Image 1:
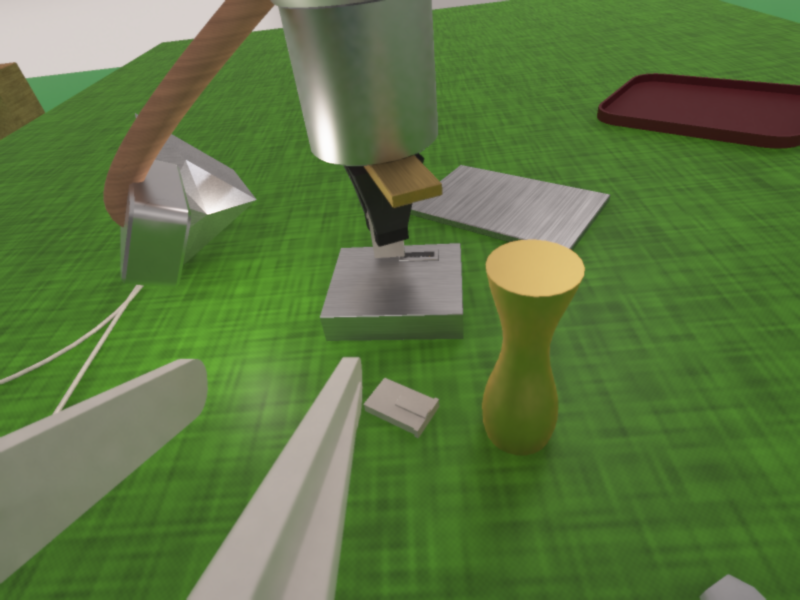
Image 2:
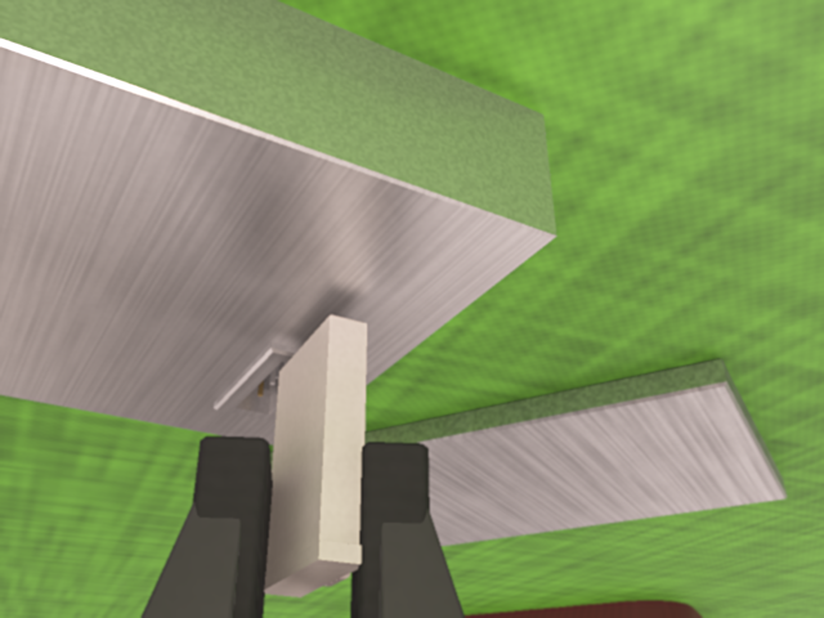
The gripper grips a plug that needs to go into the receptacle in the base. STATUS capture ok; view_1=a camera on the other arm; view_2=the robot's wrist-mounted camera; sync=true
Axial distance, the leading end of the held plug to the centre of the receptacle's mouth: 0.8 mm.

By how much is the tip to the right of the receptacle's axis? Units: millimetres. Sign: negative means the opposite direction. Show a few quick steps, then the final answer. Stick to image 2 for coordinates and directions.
Tip at (321,347), receptacle at (274,390)
Gap along the axis ≈ 0.8 mm
Pushed straight in, it lands at (321,341)
Its miss has a component of 43.0 px right
Scale that way ≈ 7.2 px/mm
Offset = 43.0 / 7.2 = 6.0 mm
Answer: 6.0
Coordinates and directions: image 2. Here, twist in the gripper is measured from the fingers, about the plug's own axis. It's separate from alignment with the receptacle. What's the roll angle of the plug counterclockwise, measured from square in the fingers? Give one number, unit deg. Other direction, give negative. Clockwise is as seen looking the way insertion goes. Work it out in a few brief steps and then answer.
Across its tip, its midline runs from (303,343) to (338,350)
Square in the fingers, that would run from (302,346) to (340,347)
So it's rolled about 21° clockwise
Answer: -21
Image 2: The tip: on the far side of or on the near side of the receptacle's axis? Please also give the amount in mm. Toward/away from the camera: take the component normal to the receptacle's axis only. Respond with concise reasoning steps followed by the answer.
Image 2: tip at (321,347), receptacle at (274,390)
Image 1: tip at (389,255), receptacle at (418,254)
Let g be the gap along the axis, d the offset away from image 2's camera, and s the offset to the right in image 2
s ≈ 6.0 mm
In image 2 it looks -6.0 mm out along the axis: 0.91 g + 0.4 d - 0.01 s = -6.0
In image 1 it looks -17.5 mm across the axis (right is positive): 0.96 d - 0.28 s = -17.5
Solving: g = 0.7 mm, d = -16.5 mm
Answer: near side, 16.5 mm
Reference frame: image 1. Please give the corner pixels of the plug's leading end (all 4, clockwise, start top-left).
(375,253), (404,251), (404,256), (374,258)
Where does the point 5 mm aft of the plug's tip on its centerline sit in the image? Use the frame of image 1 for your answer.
(388,248)
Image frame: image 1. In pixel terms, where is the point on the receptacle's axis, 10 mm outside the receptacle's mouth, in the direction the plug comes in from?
(417,240)
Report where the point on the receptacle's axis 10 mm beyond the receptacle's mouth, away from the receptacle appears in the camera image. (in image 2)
(269,454)
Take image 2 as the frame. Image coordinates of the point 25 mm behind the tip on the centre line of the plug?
(311,537)
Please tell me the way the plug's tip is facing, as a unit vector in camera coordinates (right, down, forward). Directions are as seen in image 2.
[0.00, -0.87, 0.49]
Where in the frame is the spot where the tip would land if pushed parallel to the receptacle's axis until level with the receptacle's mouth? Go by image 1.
(390,256)
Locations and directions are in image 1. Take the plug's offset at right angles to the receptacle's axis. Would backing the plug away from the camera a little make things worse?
Yes
